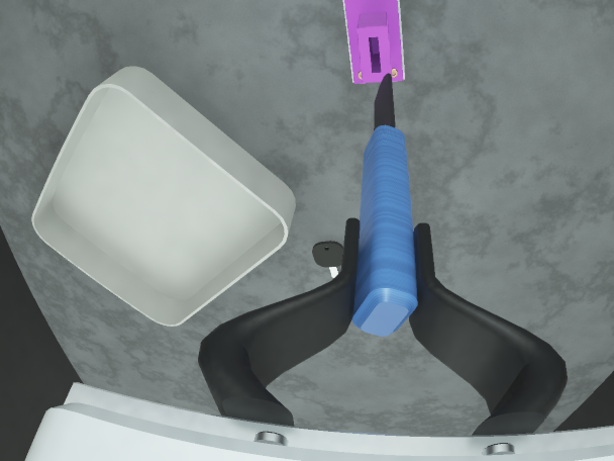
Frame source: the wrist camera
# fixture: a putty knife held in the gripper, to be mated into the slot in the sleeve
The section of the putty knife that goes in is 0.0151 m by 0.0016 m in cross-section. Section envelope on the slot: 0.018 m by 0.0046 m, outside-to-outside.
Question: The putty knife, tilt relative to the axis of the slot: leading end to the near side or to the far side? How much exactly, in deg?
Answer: 2.3° to the near side
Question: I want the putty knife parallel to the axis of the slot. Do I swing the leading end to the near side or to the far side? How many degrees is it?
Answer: 2.3° to the far side
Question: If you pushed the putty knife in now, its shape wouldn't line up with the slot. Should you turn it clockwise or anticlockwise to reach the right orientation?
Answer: Turn it anticlockwise.
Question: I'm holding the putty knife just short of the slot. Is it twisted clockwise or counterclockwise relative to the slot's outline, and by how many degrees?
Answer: Clockwise, 27.1 degrees.
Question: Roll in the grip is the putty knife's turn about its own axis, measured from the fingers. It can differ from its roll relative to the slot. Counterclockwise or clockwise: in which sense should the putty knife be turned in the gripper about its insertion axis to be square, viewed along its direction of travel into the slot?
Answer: Counterclockwise
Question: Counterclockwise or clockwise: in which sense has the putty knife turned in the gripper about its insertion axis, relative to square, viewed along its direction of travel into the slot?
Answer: Clockwise
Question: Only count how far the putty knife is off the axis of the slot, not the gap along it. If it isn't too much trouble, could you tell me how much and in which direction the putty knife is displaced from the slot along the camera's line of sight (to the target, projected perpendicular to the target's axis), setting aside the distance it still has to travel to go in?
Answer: 7 mm away from the camera
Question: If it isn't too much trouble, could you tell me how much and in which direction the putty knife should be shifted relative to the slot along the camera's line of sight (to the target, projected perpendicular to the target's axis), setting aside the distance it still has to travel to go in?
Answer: 7 mm toward the camera
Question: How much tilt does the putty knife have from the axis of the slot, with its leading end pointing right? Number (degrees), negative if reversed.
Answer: -0.3
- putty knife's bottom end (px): [382, 81]
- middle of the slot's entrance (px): [374, 55]
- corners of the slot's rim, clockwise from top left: [368, 37], [378, 36], [381, 72], [371, 73]
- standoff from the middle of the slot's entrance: 0.018 m
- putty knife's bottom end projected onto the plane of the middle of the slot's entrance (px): [382, 69]
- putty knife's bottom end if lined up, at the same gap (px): [374, 66]
